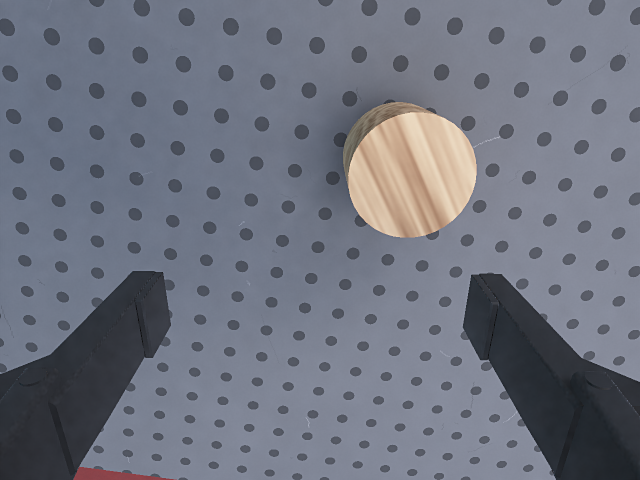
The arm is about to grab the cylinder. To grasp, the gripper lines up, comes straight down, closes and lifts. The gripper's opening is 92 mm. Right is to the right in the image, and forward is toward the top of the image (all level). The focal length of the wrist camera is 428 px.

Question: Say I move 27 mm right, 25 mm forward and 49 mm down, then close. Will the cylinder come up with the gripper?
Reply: Yes

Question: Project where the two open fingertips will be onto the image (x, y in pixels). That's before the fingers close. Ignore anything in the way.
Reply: (269, 177) and (503, 179)

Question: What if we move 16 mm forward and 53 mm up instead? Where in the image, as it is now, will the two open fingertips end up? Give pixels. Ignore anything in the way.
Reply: (58, 373) and (571, 376)
